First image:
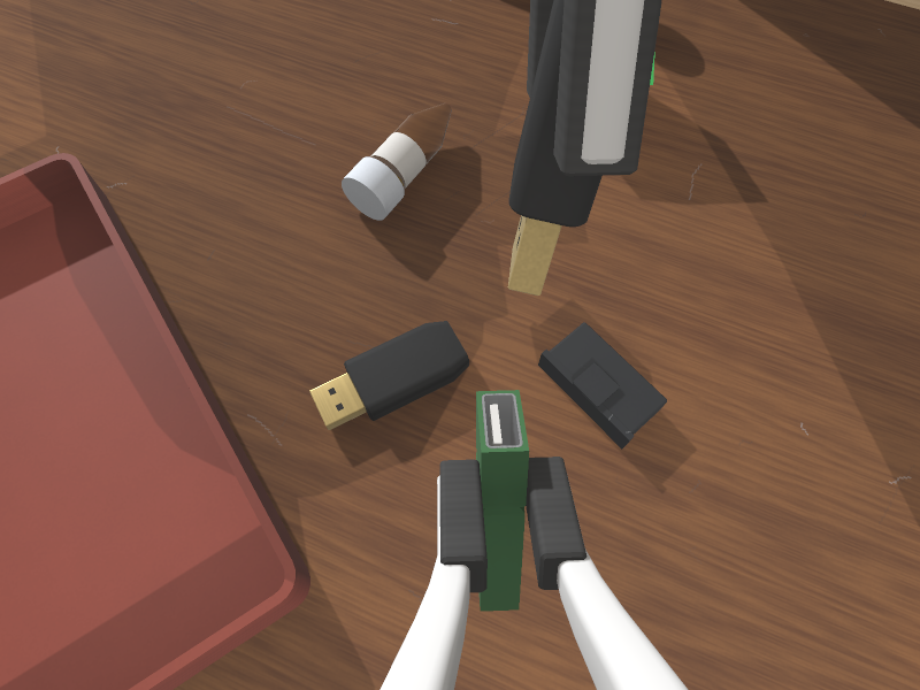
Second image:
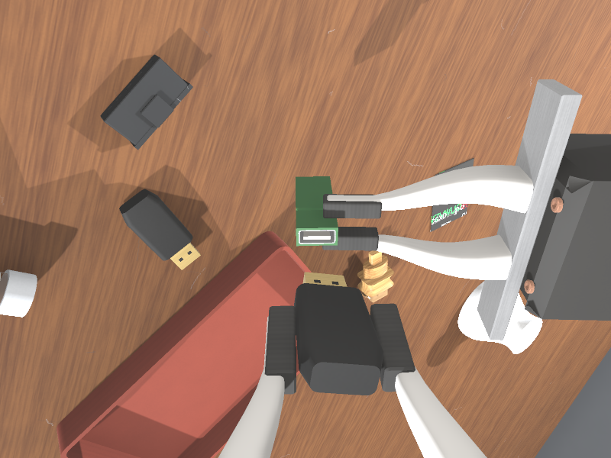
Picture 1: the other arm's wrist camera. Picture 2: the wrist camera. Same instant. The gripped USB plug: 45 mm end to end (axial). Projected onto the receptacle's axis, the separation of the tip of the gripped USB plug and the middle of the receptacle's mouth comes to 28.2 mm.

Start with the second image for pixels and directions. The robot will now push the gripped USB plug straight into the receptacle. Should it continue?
Not yet. Swing the gripped USB plug's back end 3.4 degrees left and 10.8 degrees away from the camera, pivoting on its leading end. Roll it 8.7 degrees counterclockwise, as seen from its back end. Move the gripped USB plug 0.7 mm left and 2.7 mm away from the camera. Then guide it straight in.
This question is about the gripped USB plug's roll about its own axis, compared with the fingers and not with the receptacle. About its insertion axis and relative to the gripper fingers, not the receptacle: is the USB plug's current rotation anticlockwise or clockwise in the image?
clockwise
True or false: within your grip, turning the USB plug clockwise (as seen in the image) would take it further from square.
True
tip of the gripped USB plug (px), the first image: (525, 271)
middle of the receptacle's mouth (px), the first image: (501, 419)
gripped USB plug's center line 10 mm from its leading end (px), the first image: (543, 207)
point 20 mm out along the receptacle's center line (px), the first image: (504, 318)
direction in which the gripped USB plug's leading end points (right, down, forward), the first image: [-0.18, 0.78, 0.60]
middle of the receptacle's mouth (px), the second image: (317, 236)
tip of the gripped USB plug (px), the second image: (323, 280)
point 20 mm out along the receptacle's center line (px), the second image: (319, 270)
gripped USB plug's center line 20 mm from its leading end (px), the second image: (331, 315)
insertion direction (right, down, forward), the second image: [-0.02, -0.53, 0.85]
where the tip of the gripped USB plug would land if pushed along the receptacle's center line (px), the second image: (318, 230)
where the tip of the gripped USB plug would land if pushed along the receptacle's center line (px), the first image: (518, 421)
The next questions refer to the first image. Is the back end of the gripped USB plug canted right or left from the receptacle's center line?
right
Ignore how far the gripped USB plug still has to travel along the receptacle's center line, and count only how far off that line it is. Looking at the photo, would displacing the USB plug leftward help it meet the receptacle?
Yes
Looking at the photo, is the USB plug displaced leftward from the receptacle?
No
